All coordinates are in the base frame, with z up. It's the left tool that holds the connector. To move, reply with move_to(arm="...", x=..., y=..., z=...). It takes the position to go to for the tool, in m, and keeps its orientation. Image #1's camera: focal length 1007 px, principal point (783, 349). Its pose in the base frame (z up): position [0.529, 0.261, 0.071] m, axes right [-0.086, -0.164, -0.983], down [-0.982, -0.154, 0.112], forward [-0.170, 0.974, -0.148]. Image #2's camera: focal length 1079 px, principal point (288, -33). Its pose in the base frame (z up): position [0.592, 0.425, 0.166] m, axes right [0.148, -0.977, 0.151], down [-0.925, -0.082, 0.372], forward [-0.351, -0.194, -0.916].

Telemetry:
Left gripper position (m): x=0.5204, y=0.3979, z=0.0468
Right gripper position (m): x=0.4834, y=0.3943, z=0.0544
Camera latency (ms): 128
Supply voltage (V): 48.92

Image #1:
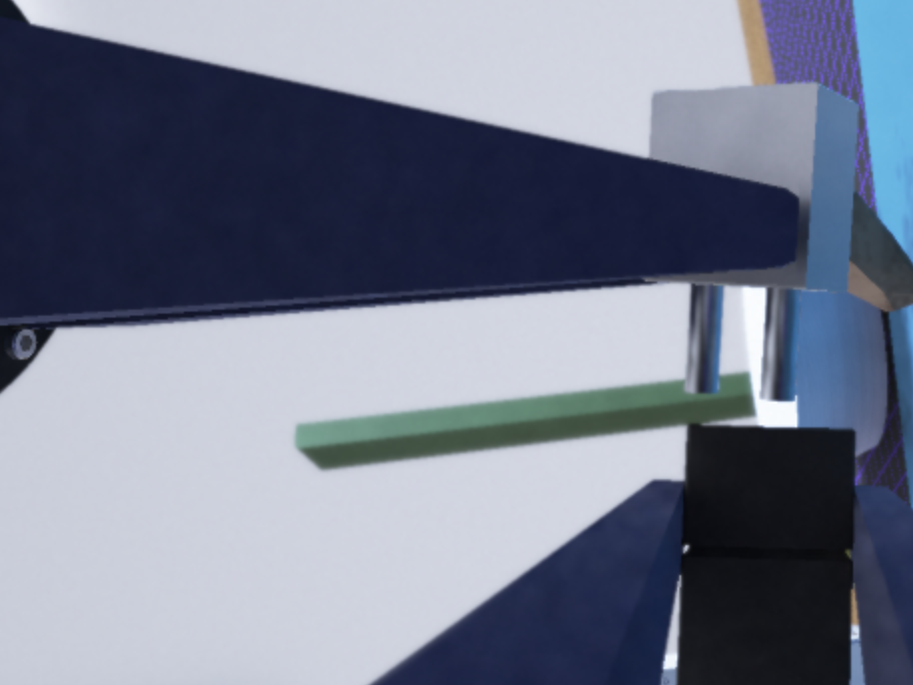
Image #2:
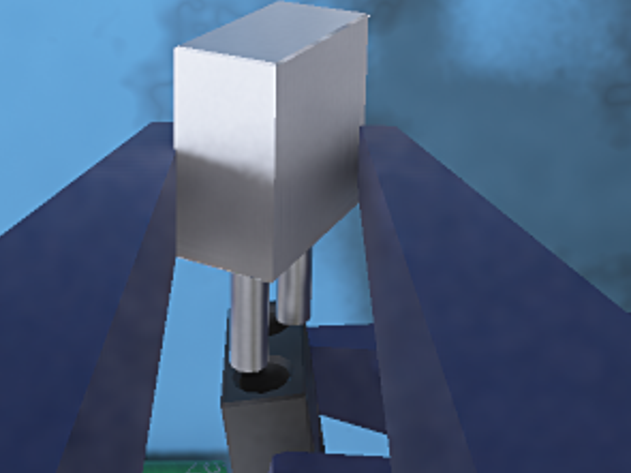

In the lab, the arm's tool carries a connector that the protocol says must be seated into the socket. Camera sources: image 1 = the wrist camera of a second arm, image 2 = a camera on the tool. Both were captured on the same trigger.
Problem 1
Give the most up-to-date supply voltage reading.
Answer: 48.92 V
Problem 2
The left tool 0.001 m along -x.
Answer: move_to(arm="left", x=0.5194, y=0.3979, z=0.0468)
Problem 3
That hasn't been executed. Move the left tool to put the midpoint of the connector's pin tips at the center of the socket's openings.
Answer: move_to(arm="left", x=0.5155, y=0.3977, z=0.0427)
